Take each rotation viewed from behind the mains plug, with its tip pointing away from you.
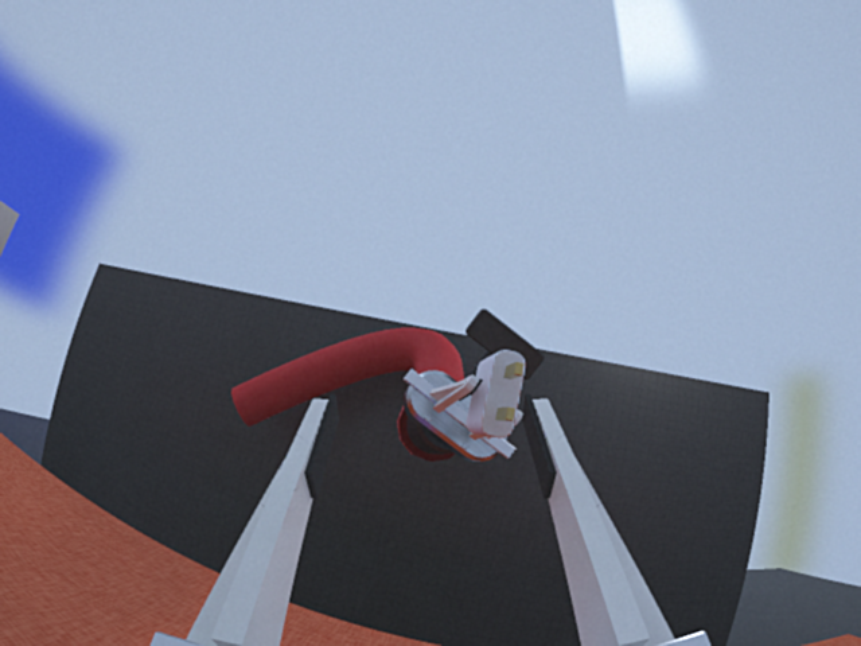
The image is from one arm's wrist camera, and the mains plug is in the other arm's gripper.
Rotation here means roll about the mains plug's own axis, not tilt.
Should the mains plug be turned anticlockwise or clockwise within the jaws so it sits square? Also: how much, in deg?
anticlockwise, 25 deg

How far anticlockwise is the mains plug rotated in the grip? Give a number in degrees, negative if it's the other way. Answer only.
-25
